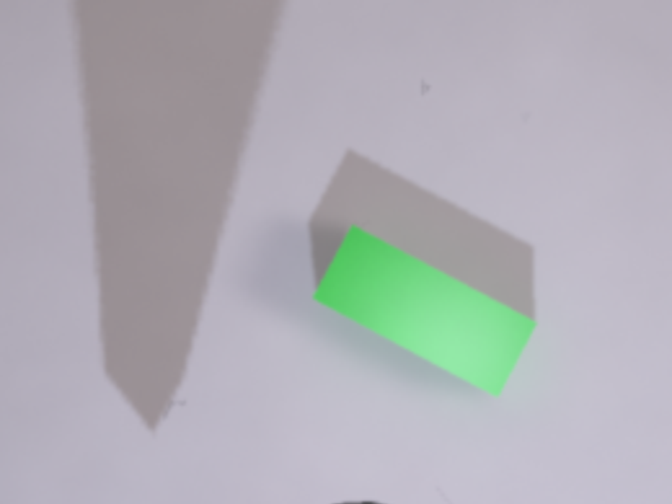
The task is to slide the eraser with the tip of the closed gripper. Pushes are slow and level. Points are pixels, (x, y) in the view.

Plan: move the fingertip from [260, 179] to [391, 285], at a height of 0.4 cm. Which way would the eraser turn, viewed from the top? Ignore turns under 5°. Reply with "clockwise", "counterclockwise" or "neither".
neither

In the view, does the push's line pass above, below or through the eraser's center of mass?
Through it

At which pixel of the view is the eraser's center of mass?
[425, 311]
